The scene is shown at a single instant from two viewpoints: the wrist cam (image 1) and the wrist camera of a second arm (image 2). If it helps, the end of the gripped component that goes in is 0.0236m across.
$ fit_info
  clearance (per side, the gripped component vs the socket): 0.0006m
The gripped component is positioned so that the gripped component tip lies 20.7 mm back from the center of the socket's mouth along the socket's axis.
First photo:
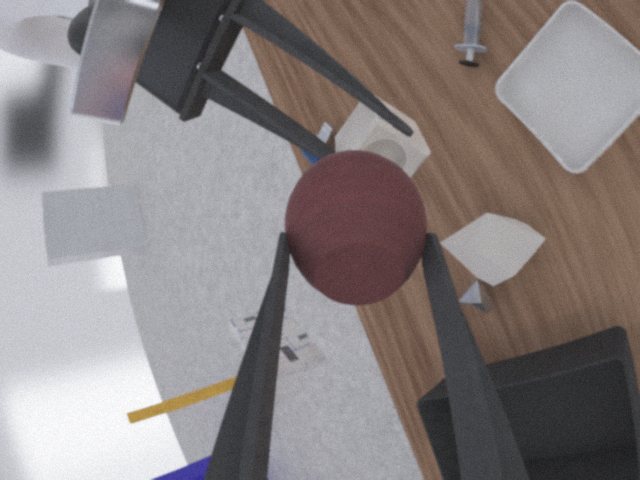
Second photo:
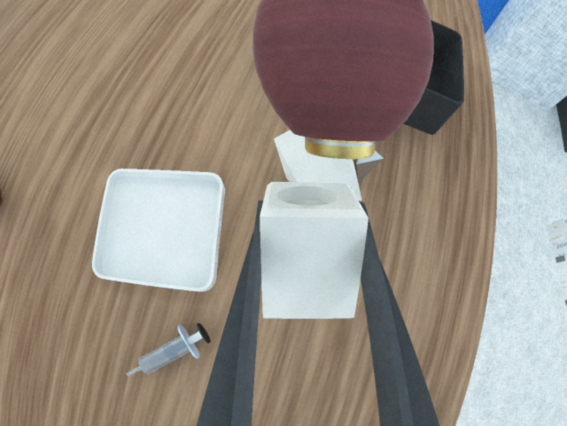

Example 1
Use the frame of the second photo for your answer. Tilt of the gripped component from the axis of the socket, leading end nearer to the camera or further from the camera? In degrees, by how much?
0 deg
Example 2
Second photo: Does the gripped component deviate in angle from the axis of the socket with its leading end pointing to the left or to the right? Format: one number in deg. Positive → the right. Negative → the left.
0
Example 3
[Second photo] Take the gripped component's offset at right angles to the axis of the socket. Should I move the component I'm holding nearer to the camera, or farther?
I should move it farther.
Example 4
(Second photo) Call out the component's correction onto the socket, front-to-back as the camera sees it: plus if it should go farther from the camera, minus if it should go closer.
+14.9 mm
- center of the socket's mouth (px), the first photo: [383, 160]
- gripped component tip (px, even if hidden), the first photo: [351, 178]
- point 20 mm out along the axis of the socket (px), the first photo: [388, 178]
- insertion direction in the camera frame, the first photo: [0.02, -0.65, 0.76]
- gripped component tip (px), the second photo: [339, 152]
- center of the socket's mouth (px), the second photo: [307, 195]
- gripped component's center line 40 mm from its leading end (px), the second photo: [343, 32]
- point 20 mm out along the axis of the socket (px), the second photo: [309, 145]
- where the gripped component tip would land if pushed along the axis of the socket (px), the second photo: [335, 209]
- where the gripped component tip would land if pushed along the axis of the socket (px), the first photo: [350, 158]
